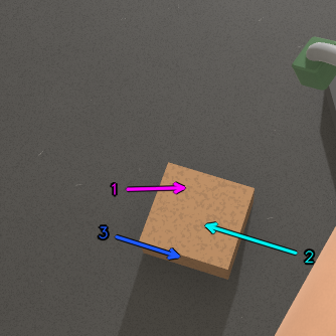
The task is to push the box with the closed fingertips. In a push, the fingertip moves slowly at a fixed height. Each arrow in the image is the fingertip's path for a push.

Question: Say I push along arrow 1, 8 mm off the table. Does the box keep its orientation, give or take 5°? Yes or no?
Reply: No

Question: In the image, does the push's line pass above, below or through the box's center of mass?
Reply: Above it

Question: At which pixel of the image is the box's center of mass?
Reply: (198, 221)

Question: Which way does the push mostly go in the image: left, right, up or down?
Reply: right

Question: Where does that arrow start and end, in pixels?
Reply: From (127, 189) to (183, 187)
